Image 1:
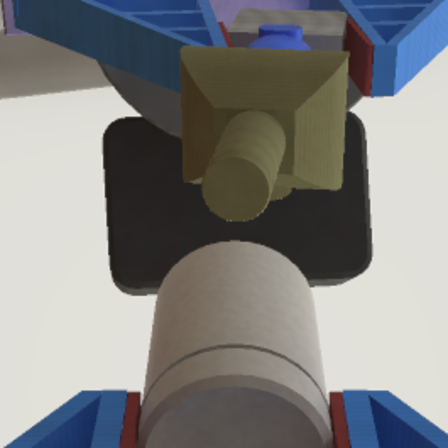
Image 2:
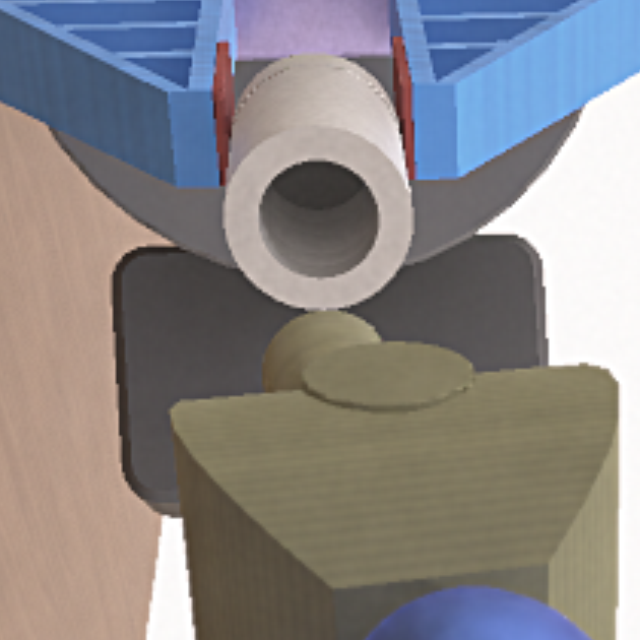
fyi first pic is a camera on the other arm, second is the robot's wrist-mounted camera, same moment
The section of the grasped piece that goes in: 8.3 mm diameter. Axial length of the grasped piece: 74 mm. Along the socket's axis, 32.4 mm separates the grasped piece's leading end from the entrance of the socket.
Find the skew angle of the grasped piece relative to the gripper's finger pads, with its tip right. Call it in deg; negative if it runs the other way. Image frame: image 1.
-15
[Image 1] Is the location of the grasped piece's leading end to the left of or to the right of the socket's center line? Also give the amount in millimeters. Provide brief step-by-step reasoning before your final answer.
Tip at [235, 190], socket at [234, 314]
Gap along the axis ≈ 32.4 mm
Pushed straight in, it lands at [235, 318]
Its miss has a component of 0.8 px right
Scale that way ≈ 10.8 px/mm
Offset = 0.8 / 10.8 = 0.1 mm
Final answer: right, 0.1 mm
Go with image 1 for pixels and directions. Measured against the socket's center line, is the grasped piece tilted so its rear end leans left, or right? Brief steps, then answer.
Tip at [235, 190]
50 mm back along its center line: [279, 76]
If it were straight, that would be at [235, 72]
The difference has a component of 43.8 px right
At about 6.41 px/mm, that's 43.8 / 6.41 = 6.8 mm
Its rear end leans asin(6.8 / 50) = 8° that way, so its tip points left
Final answer: right
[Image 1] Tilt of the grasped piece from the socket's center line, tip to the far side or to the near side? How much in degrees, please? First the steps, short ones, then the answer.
Tip at [235, 190]
50 mm back along its center line: [279, 76]
If it were straight, that would be at [235, 72]
The difference has a component of 2.9 px to the far side
At about 6.42 px/mm, that's 2.9 / 6.42 = 0.5 mm
Its rear end leans asin(0.5 / 50) = 1° that way, so its tip points to the near side
Final answer: near side, 1°
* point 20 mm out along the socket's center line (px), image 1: [234, 229]
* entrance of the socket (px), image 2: [319, 220]
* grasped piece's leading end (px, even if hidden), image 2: [325, 370]
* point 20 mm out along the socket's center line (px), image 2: [322, 308]
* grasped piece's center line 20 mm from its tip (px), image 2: [378, 496]
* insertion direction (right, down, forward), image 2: [-0.11, -0.51, 0.85]
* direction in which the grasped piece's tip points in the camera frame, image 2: [-0.24, -0.49, 0.83]
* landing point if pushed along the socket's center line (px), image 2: [319, 215]
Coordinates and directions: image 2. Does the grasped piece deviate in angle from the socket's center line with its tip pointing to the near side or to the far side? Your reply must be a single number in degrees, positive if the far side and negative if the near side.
1
